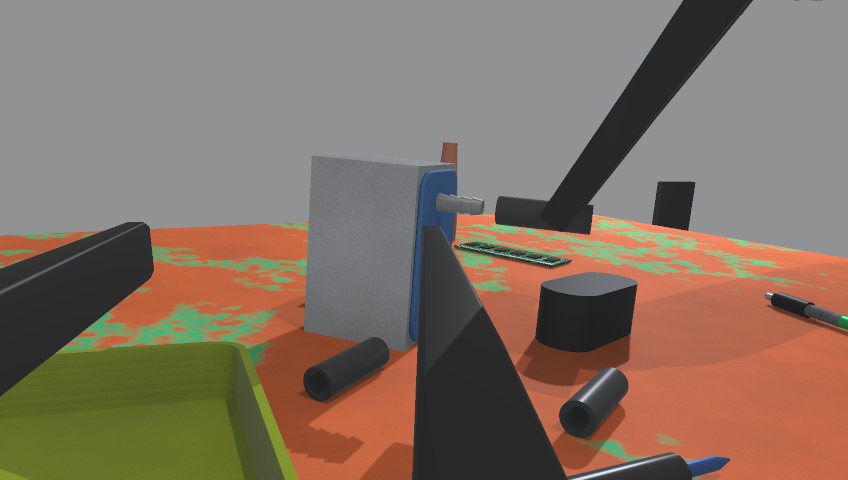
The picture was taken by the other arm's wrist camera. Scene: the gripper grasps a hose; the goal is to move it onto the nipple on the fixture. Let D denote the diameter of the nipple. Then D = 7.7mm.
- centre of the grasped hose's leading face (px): (497, 210)
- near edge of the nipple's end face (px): (480, 207)
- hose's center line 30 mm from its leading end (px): (573, 218)
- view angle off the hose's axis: 80°
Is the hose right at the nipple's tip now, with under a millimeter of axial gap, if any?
no
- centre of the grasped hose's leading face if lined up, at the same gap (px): (498, 209)
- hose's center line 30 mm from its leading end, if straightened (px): (572, 218)
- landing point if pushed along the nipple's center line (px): (481, 208)
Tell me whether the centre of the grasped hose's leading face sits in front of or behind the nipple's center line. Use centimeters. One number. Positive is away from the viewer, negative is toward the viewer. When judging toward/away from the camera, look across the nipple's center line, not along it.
-0.16
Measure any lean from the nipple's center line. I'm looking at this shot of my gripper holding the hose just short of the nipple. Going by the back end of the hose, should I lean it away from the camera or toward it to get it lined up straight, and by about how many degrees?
Toward the camera, 4°
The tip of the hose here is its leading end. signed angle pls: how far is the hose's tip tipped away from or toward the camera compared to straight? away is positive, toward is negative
-4°
